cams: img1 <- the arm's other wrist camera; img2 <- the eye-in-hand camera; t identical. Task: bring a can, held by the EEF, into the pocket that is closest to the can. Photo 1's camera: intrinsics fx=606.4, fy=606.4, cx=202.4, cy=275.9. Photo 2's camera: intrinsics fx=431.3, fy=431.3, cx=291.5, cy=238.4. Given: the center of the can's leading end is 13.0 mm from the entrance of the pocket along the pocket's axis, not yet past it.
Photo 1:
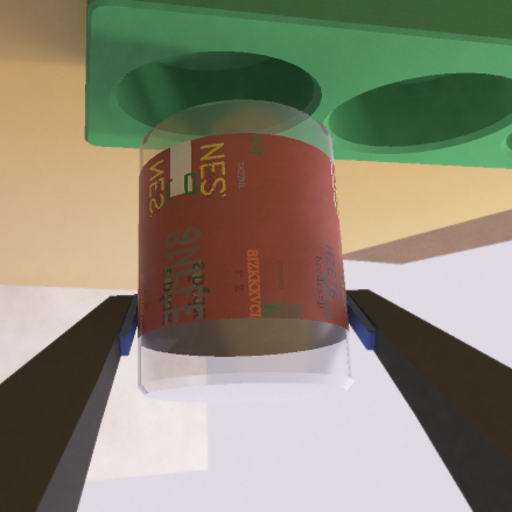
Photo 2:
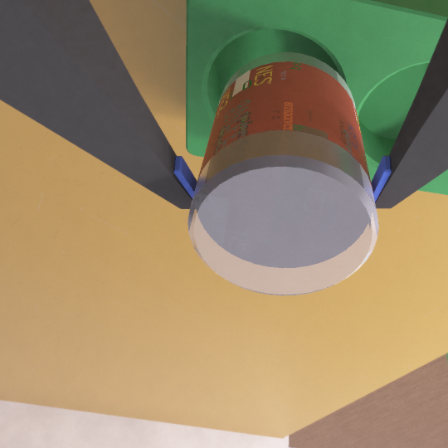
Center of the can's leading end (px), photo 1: (234, 149)
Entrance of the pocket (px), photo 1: (215, 105)
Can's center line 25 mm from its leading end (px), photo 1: (238, 231)
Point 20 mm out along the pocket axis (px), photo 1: (216, 172)
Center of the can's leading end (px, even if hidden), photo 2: (287, 119)
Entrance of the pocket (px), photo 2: (274, 98)
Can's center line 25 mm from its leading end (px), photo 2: (286, 154)
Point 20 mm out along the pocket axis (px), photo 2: (272, 129)
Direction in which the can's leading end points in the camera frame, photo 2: [0.01, -0.70, 0.72]
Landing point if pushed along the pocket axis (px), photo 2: (287, 100)
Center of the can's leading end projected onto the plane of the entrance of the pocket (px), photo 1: (233, 105)

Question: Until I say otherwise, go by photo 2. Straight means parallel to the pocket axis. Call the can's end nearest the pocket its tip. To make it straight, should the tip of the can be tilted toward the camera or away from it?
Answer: The tip should be tilted 8° toward the camera.

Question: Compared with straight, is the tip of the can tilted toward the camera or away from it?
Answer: The tip is tilted 8° away from the camera.

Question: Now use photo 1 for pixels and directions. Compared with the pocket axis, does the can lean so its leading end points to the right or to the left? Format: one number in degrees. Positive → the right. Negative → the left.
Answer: -1
